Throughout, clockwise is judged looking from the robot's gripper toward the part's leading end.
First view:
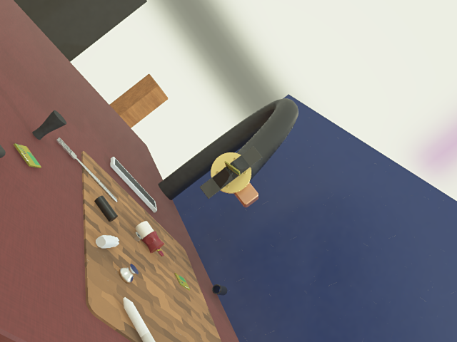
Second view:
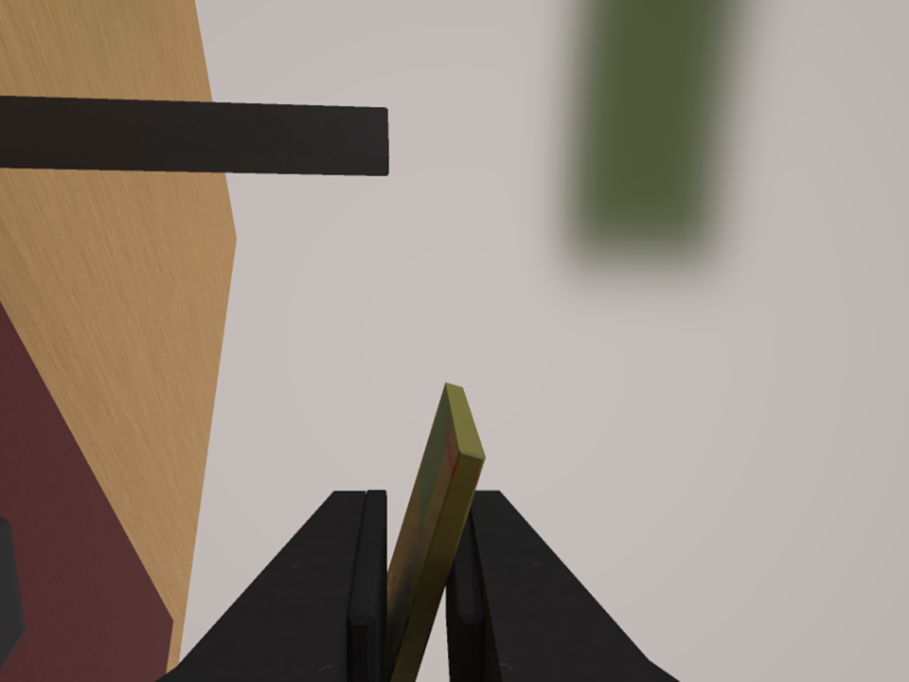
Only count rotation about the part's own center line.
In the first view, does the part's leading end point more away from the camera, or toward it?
toward
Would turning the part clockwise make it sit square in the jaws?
no
